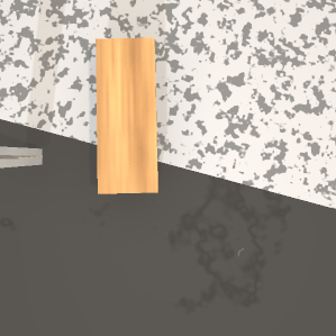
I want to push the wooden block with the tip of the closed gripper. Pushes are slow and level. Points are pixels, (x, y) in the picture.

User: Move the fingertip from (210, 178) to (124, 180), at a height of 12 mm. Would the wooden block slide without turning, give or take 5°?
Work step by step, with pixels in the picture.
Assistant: In the picture, it goes mostly left.
The center of mass is at (128, 117).
The push's line passes below the center of mass.
Pushing left, below the center of mass, turns it clockwise.
Answer: No
